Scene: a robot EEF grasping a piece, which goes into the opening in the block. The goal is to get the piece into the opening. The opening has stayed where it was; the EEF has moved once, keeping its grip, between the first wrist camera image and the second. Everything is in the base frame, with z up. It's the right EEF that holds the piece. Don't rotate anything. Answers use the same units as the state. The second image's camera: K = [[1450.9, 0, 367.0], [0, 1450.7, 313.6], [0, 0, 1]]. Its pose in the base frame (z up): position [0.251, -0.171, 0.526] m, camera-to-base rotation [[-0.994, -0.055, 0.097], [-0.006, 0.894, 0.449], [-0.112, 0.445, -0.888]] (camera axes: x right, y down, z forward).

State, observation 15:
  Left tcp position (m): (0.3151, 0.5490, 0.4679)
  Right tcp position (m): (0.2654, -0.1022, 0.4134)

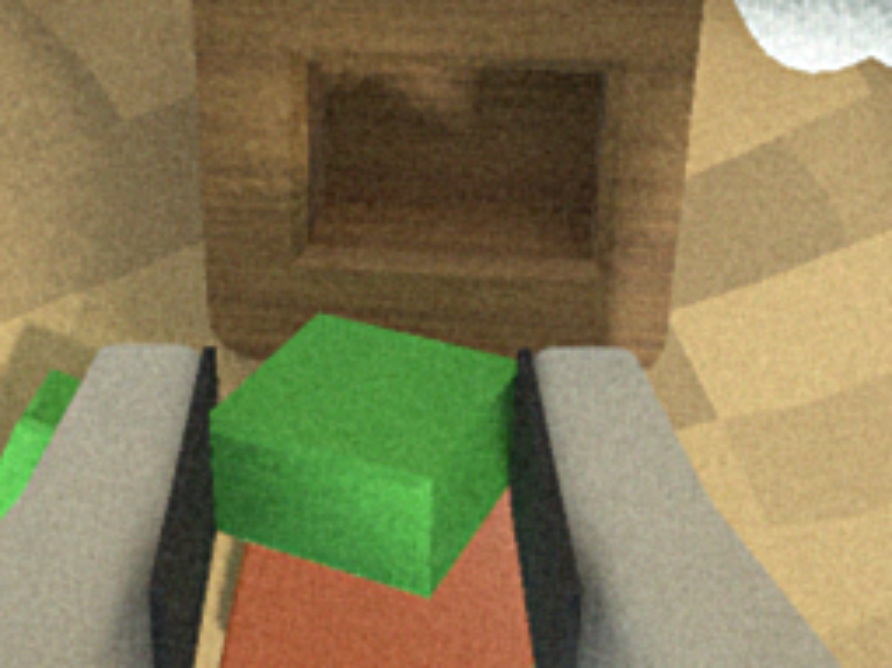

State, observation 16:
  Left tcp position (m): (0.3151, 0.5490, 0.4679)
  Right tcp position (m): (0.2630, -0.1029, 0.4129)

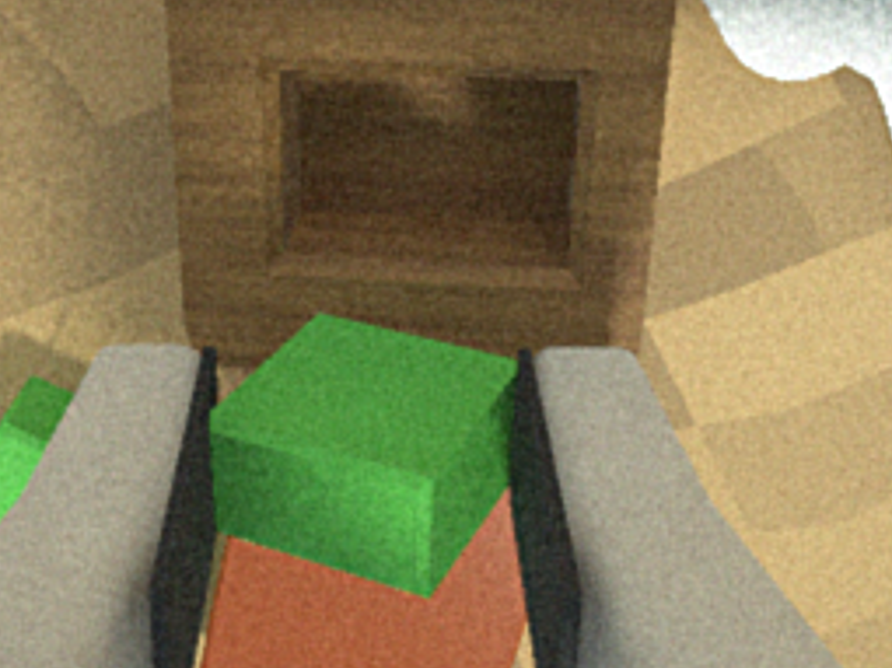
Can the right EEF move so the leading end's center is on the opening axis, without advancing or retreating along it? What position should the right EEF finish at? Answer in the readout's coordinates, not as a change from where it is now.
(0.2635, -0.1226, 0.4129)

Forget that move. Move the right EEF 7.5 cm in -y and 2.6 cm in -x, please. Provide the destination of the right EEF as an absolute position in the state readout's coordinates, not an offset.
(0.2370, -0.1779, 0.4129)
